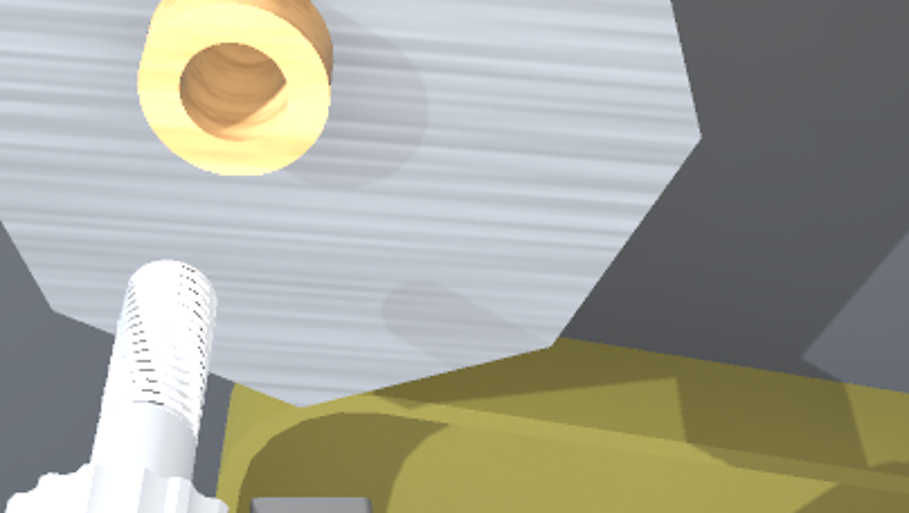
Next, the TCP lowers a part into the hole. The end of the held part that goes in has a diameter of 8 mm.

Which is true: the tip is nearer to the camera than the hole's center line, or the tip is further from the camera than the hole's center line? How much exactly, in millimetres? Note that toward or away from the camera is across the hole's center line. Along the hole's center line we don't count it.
further, 15 mm

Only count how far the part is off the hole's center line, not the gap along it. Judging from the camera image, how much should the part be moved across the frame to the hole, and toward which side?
2 mm toward the right

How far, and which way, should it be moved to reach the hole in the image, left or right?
2 mm right

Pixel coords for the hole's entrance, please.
(234, 93)

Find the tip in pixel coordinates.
(172, 295)

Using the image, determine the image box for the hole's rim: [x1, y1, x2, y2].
[179, 42, 288, 141]

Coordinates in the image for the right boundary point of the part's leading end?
(216, 304)

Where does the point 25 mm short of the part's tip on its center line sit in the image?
(137, 492)

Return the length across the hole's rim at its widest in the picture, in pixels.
111 px

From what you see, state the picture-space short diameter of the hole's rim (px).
97 px

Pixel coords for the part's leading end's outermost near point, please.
(178, 259)

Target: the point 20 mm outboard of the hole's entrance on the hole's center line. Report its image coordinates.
(212, 225)

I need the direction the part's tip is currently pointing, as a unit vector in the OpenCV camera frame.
[-0.01, -0.70, 0.72]

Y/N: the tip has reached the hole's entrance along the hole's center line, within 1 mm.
no

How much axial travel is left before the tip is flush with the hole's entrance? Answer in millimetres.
10 mm

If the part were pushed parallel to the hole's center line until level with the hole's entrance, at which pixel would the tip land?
(184, 230)

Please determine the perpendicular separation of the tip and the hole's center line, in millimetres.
15 mm
